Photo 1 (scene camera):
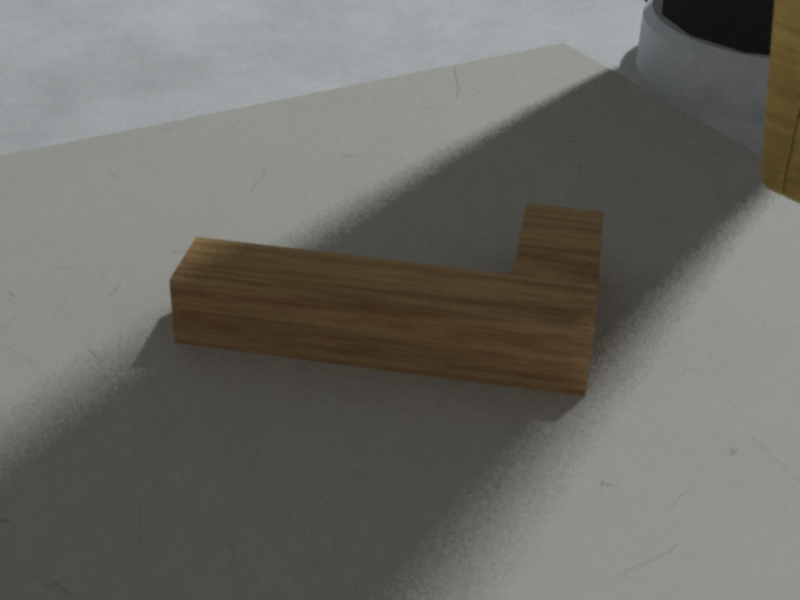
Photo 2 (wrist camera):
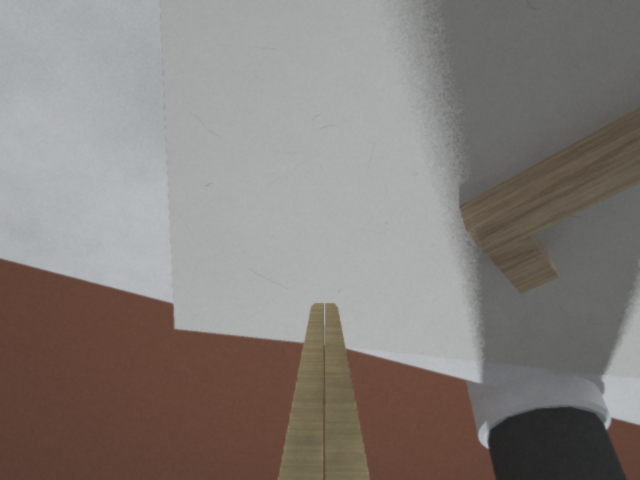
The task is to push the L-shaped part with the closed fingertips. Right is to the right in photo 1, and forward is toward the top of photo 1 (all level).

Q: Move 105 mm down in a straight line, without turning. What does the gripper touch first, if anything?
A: The table
